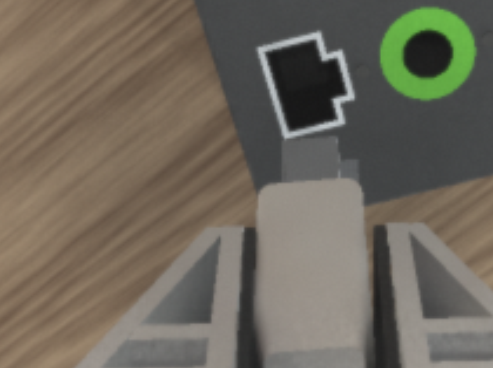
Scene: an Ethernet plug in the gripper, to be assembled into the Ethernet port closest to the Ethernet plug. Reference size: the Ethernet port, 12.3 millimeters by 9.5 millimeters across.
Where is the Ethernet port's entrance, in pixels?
(301, 86)
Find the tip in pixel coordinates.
(313, 179)
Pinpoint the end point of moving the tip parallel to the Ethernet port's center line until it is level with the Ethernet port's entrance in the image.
(308, 94)
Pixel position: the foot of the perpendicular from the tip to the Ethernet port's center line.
(305, 171)
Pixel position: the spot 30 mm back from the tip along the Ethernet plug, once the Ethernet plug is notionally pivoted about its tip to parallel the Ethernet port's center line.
(321, 307)
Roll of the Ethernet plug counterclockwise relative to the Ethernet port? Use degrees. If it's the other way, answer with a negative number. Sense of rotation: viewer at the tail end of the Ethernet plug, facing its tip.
-10
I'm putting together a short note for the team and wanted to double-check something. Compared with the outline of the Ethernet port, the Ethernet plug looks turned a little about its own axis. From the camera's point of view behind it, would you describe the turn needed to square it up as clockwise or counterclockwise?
Counterclockwise
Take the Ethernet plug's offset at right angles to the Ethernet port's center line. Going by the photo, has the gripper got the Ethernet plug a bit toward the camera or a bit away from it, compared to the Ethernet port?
A bit away from the camera, 1.2 mm.
